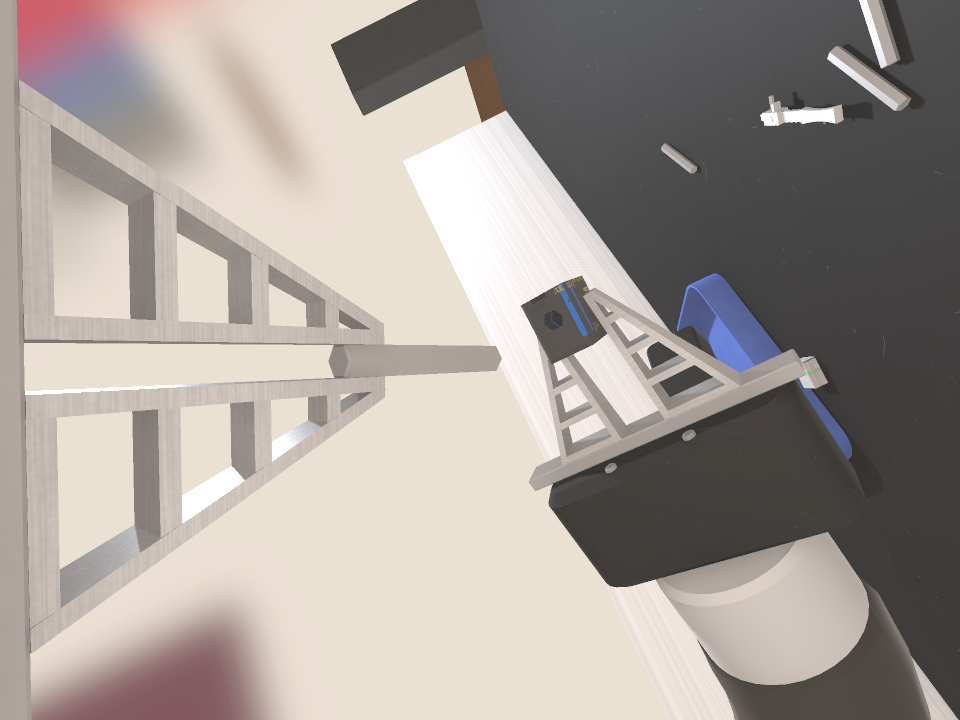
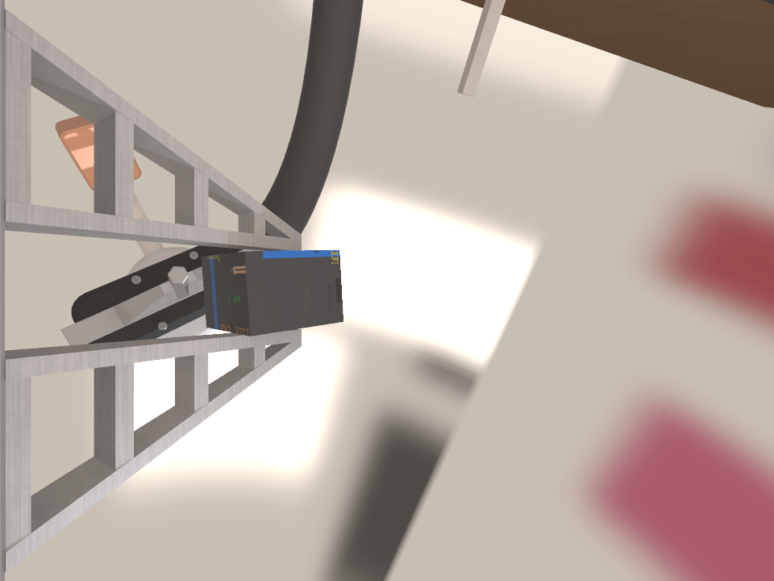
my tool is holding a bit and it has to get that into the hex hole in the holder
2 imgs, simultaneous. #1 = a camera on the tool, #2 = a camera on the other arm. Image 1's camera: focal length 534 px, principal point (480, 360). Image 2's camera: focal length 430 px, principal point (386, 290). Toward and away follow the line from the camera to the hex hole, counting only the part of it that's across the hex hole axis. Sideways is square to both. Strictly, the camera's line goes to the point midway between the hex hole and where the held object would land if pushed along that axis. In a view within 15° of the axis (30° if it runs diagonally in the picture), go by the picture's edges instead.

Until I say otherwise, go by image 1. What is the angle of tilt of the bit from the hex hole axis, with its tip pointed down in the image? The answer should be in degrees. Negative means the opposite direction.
16.5
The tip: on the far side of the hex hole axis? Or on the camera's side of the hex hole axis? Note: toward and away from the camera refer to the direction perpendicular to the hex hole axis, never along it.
Camera's side
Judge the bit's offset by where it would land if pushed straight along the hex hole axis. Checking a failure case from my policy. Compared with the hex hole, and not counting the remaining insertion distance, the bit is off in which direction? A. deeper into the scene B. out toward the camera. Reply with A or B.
B
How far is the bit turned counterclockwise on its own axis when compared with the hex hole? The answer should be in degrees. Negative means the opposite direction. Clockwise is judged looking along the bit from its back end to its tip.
-21.9
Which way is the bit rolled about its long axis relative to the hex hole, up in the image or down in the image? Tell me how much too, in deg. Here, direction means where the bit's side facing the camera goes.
Down, 21.9°
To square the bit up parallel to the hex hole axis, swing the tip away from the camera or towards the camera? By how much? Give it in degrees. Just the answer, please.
Away, 5.2°
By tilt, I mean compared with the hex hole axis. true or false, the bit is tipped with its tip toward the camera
true
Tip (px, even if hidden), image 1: (491, 358)
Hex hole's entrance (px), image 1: (553, 320)
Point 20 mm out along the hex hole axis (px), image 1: (533, 330)
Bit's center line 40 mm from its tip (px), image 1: (371, 360)
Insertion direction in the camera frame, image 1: [0.45, -0.24, 0.86]
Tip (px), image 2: (178, 274)
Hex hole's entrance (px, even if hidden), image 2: (254, 287)
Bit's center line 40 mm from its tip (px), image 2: (178, 282)
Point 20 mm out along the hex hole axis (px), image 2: (225, 286)
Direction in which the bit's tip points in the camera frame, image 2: [0.43, -0.06, -0.90]
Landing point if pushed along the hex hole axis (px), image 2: (248, 271)
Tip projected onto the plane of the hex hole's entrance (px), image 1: (565, 318)
